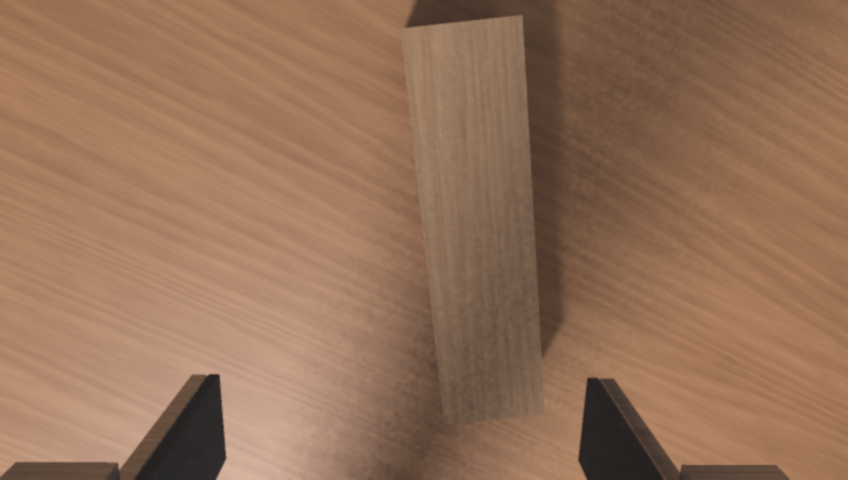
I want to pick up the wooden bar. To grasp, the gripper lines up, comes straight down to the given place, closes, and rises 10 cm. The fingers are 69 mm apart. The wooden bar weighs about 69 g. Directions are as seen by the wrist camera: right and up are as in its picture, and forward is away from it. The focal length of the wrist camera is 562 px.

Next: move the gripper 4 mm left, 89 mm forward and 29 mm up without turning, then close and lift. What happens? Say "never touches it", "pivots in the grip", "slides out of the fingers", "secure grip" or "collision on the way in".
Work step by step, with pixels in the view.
Open fingertips: (302, 252) and (498, 255)
Their height above the table: 10 mm
Way in: a finger hits the wooden bar at (507, 242).
Answer: collision on the way in

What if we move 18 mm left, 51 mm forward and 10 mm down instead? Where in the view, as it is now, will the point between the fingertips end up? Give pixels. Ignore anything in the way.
(348, 396)

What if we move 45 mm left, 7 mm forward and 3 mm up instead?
(188, 392)
